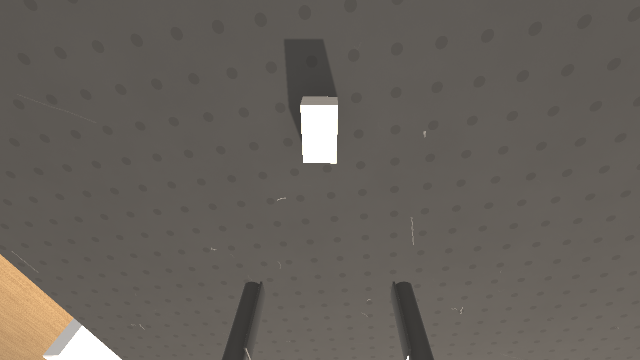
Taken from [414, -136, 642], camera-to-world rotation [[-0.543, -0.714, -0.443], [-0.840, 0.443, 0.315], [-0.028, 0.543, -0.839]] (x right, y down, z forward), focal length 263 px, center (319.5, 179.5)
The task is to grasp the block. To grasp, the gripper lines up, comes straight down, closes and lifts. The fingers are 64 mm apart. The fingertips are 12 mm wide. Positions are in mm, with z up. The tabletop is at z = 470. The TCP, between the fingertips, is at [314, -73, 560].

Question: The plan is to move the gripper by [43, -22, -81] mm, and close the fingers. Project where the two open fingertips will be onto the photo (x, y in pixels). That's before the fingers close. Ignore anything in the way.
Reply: [273, 135] and [370, 133]

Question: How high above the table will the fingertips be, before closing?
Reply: 9 mm

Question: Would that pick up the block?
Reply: Yes.
